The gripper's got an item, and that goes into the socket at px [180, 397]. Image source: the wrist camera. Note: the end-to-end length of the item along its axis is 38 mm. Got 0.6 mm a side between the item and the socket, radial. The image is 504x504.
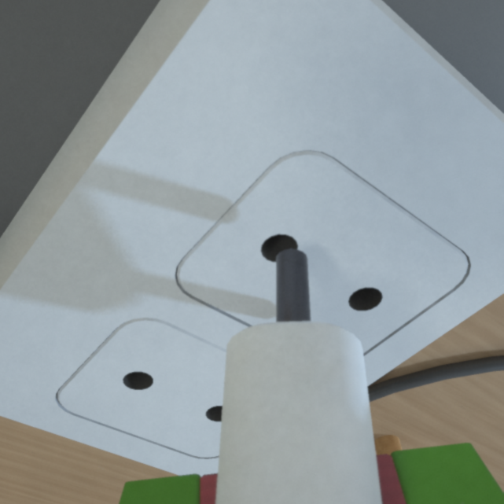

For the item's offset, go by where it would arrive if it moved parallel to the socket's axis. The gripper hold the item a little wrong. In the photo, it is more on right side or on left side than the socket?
Right side

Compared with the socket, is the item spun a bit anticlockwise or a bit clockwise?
clockwise

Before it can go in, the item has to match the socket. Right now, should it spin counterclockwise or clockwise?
counterclockwise

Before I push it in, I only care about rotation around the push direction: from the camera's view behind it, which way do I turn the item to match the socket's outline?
Counterclockwise

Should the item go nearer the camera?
No

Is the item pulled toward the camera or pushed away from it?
pulled

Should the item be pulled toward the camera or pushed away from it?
pushed

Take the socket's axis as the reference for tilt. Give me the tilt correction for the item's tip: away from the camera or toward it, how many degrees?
Away from the camera, 8°

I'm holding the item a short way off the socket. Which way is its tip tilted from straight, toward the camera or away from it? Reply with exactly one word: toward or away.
toward

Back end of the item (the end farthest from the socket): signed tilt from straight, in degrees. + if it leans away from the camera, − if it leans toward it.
8°

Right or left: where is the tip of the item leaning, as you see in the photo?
right

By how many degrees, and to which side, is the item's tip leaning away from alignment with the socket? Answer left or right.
7 degrees, right
